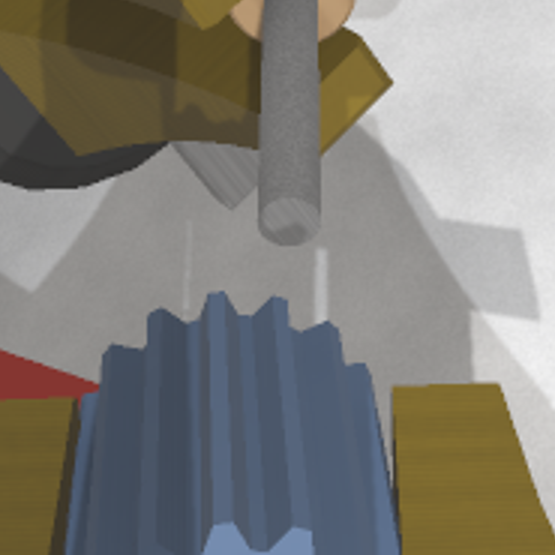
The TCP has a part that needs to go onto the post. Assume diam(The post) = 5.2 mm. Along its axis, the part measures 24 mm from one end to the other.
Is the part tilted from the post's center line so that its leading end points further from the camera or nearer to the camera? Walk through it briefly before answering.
If it were straight, the part would be seen about 49° from end-on
It's seen about 34° from end-on
Its back end leans 49 - 34 = 15° nearer to the camera, so its leading end points further from the camera
Answer: Further
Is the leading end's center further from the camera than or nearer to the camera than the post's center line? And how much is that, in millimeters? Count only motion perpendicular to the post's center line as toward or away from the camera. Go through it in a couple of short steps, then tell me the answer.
Leading end at (229, 426), post at (289, 222)
Gap along the axis ≈ 25.8 mm
Pushed straight on, it lands at (240, 170)
Its miss has a component of 50.9 px nearer to the camera
Scale that way ≈ 9.47 px/mm
Offset = 50.9 / 9.47 = 5.4 mm
Answer: Nearer, 5.4 mm
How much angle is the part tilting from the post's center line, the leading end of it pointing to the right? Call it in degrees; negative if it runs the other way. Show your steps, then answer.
Leading end at (229, 426)
10 mm back along its center line: (233, 520)
If it were straight, that would be at (224, 553)
The difference has a component of 8.5 px to the right
At about 16.18 px/mm, that's 8.5 / 16.18 = 0.5 mm
Its back end leans asin(0.5 / 10) = 3° that way, so its leading end points to the left
Answer: -3
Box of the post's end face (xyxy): [257, 198, 321, 246]
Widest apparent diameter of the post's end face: 64 px
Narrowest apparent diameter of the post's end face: 48 px
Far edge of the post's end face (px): (288, 246)
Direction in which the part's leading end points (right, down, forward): [-0.09, -0.26, 0.96]
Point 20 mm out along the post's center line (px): (288, 415)
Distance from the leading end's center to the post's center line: 6.7 mm
